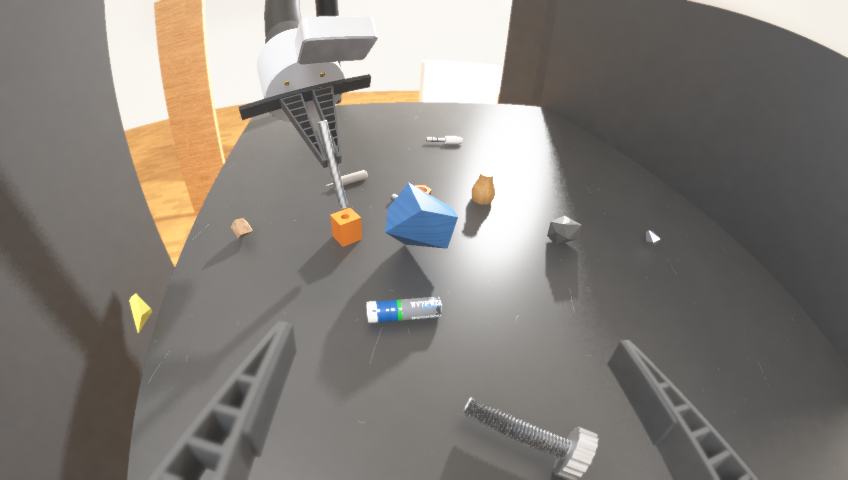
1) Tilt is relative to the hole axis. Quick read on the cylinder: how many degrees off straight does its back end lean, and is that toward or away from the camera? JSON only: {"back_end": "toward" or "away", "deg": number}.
{"back_end": "away", "deg": 17.2}

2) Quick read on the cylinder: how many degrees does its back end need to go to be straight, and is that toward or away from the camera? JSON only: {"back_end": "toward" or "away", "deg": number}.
{"back_end": "toward", "deg": 17.2}

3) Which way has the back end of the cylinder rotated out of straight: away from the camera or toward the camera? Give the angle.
Away from the camera, 17.2°

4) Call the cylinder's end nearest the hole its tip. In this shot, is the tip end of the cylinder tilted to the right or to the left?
It's tilted to the right.
